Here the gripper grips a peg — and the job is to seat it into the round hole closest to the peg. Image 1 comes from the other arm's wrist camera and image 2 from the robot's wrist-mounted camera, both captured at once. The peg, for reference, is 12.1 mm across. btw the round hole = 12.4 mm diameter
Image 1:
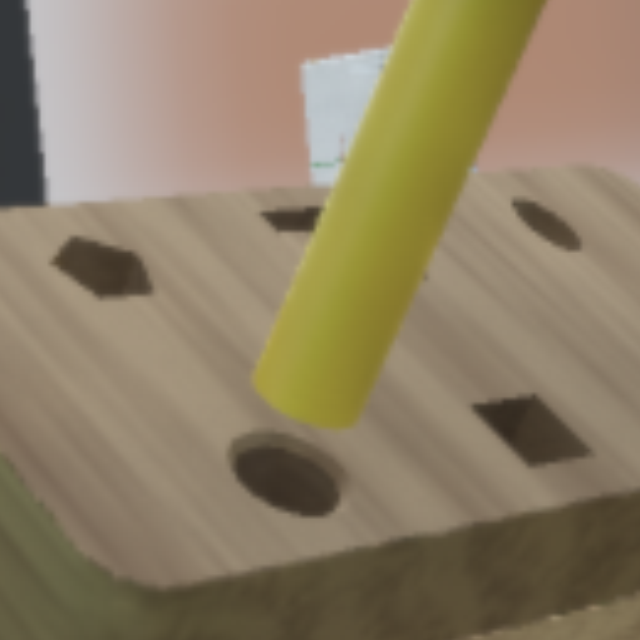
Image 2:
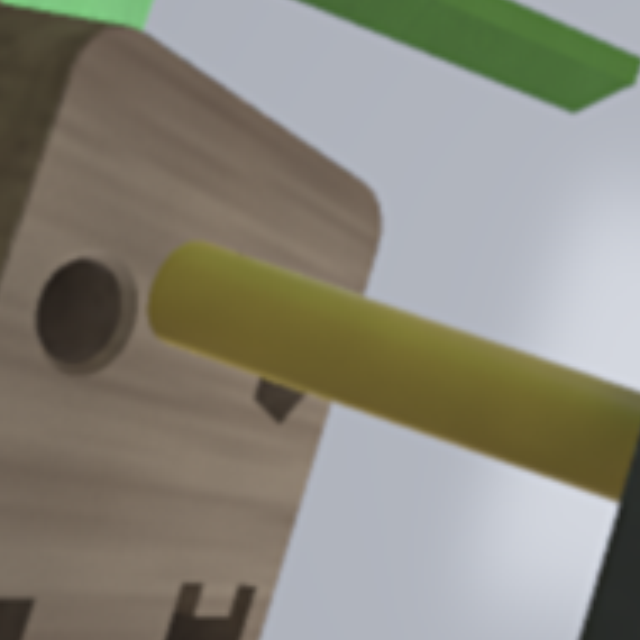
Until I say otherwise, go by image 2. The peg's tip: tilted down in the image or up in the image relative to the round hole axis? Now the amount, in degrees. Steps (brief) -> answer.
Tip at (186, 292)
50 mm back along its center line: (598, 436)
If it were straight, that would be at (602, 387)
The difference has a component of 49.1 px down in the image
At about 9.54 px/mm, that's 49.1 / 9.54 = 5.1 mm
Its back end leans asin(5.1 / 50) = 6° that way, so its tip points up in the image
Answer: 6° up

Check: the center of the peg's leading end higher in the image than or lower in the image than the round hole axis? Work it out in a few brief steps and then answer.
Tip at (186, 292), round hole at (89, 313)
Gap along the axis ≈ 12.5 mm
Pushed straight in, it lands at (92, 270)
Its miss has a component of 41.7 px up in the image
Scale that way ≈ 8.8 px/mm
Offset = 41.7 / 8.8 = 4.7 mm
Answer: higher

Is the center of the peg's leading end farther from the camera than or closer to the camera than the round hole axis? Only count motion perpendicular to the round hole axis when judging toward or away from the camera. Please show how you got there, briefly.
Image 2: tip at (186, 292), round hole at (89, 313)
Image 1: tip at (306, 397), round hole at (290, 473)
Let g be the gap along the axis, d the offset away from image 2's camera, and s the offset downward in image 2
s ≈ -4.7 mm
In image 2 it looks 8.5 mm out along the axis: 0.75 g + 0.66 d + 0.01 s = 8.5
In image 1 it looks -1.7 mm across the axis (right is positive): -0.83 d + 0.56 s = -1.7
Solving: g = 12.4 mm, d = -1.1 mm
Answer: closer

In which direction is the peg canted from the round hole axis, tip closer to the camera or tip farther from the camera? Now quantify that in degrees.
4° closer
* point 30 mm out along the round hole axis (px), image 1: (388, 249)
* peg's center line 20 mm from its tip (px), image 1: (377, 233)
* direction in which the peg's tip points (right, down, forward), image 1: [-0.35, 0.83, 0.43]
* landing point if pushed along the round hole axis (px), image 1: (267, 488)
